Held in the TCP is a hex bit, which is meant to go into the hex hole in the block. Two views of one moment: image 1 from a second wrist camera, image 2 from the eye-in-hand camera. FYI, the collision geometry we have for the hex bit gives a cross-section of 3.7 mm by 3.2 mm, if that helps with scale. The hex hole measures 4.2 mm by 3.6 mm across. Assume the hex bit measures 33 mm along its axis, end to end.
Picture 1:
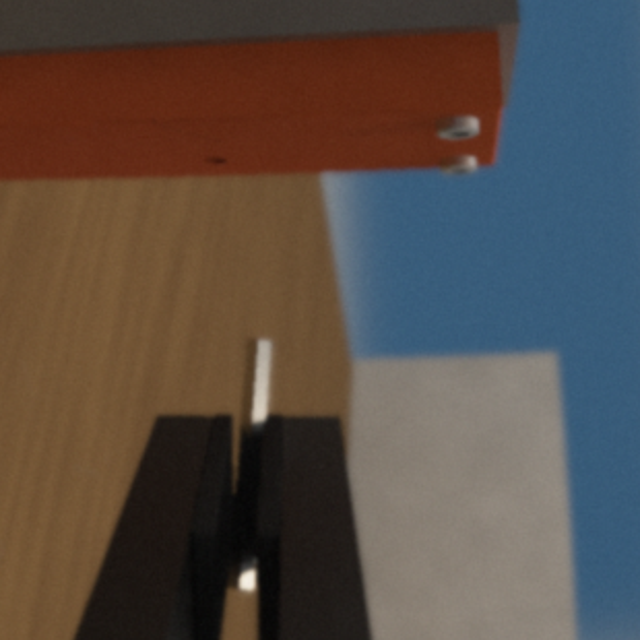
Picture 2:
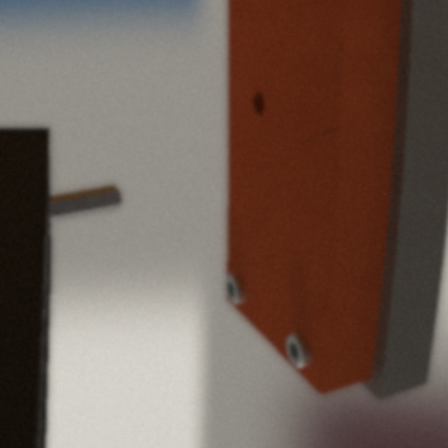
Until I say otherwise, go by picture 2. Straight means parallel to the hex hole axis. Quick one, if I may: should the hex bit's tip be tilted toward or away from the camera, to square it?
Toward

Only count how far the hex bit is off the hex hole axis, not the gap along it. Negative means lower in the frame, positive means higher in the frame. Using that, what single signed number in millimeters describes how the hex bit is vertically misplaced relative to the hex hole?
-10 mm

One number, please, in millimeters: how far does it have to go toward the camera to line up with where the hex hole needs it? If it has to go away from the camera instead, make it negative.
-3 mm
